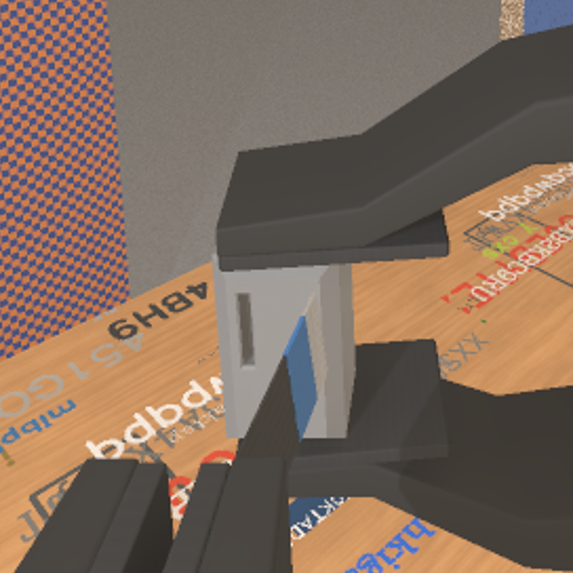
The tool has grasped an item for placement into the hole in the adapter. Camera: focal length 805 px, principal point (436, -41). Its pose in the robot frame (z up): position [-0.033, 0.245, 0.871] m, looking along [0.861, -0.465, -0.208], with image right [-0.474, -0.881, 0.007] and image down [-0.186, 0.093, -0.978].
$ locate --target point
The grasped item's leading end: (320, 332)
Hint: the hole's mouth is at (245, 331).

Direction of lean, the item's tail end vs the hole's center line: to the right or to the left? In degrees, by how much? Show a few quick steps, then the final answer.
Tip at (320, 332)
10 mm back along its center line: (291, 399)
If it were straight, that would be at (305, 399)
The difference has a component of 13.5 px to the left
At about 9.82 px/mm, that's 13.5 / 9.82 = 1.4 mm
Its tail end leans asin(1.4 / 10) = 8° that way, so its tip points to the right
So: left, 8°
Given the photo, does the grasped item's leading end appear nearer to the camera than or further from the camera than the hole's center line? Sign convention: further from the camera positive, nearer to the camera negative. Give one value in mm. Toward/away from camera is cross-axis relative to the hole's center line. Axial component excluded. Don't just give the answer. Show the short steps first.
Tip at (320, 332), hole at (245, 331)
Gap along the axis ≈ 16.6 mm
Pushed straight in, it lands at (338, 247)
Its miss has a component of 104.3 px nearer to the camera
Scale that way ≈ 6.43 px/mm
Offset = 104.3 / 6.43 = 16.2 mm
So: -16.2
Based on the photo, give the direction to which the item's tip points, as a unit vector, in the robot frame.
[0.80, -0.60, 0.03]
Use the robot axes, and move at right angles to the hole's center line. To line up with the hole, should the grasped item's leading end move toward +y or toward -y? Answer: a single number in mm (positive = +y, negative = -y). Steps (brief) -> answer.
Move to the right ≈ -8.9 mm, along [-0.46, -0.85, -0.28]
Move further from the camera ≈ 16.2 mm, along [0.15, 0.23, -0.96]
y: -8.9 × -0.85 + 16.2 × 0.23 = 11.3 mm
So: 11.3
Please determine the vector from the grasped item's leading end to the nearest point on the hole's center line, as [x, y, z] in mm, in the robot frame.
[6.5, 11.3, -13.1]
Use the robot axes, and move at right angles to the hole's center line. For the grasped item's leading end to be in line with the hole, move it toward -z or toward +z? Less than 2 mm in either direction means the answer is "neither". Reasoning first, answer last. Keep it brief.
Move to the right ≈ -8.9 mm, along [-0.46, -0.85, -0.28]
Move further from the camera ≈ 16.2 mm, along [0.15, 0.23, -0.96]
z: -8.9 × -0.28 + 16.2 × -0.96 = -13.1 mm
So: -z
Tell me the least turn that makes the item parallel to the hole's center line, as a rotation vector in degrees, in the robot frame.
[0, 0, 8]
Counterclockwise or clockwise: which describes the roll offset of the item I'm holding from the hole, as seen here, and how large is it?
Counterclockwise, 5°.
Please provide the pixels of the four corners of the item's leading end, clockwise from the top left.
(312, 292), (316, 292), (327, 372), (323, 372)
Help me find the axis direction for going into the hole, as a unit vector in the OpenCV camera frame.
[0.01, -0.23, 0.97]
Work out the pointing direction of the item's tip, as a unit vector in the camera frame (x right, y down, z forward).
[0.15, -0.23, 0.96]
